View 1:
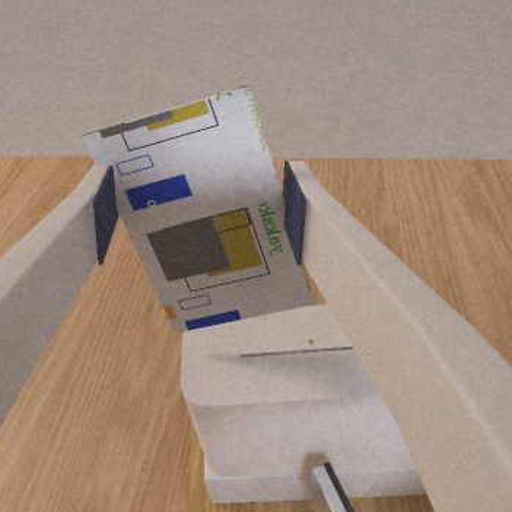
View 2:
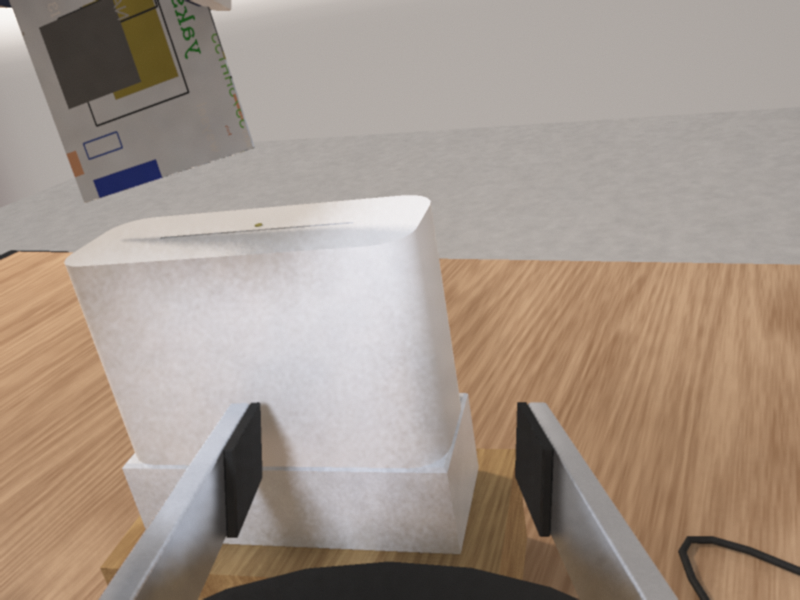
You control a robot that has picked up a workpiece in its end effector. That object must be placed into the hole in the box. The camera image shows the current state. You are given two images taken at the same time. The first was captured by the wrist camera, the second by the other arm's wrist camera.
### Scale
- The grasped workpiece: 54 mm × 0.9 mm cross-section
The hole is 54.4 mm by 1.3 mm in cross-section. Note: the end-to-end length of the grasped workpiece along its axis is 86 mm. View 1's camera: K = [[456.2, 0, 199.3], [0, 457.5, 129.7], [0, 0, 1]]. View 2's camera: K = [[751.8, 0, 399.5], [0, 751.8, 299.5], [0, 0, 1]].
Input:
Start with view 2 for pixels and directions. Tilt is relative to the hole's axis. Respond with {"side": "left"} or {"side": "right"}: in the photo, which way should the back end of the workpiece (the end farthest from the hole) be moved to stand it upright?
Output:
{"side": "right"}
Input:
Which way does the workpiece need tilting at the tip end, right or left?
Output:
Left
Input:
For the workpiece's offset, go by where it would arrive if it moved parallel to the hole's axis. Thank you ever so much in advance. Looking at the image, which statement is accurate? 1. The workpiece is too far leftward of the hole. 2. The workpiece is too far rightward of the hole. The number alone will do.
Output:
1
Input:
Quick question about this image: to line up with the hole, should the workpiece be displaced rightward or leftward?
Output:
It should be displaced rightward.
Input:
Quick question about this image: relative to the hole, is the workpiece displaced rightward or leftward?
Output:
It's displaced leftward.
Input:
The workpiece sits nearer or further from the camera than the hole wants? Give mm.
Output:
Further, 16.9 mm.
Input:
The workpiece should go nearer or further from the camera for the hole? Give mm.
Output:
Nearer, 16.9 mm.
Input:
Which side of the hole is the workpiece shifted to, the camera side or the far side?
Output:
The far side, 16.9 mm.
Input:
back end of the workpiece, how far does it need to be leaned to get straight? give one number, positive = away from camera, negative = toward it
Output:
-14.8°
